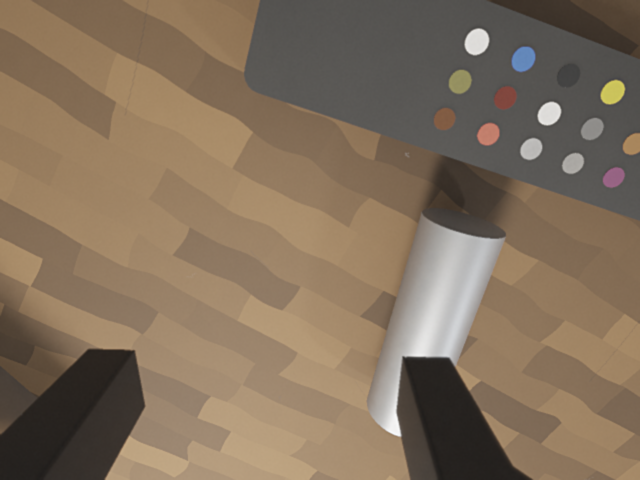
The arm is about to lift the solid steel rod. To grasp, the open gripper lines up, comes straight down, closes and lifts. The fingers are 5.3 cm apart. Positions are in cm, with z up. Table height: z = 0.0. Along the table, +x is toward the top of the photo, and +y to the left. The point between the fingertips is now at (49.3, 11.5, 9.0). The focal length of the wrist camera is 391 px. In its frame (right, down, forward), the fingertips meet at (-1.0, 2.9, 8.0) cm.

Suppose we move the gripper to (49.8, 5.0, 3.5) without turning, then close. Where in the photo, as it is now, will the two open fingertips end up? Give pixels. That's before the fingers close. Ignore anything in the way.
(406, 252) and (567, 256)

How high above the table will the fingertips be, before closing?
3.5 cm

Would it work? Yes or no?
No

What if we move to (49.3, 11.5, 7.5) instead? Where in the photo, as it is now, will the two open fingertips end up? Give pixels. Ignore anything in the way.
(168, 334) and (387, 339)
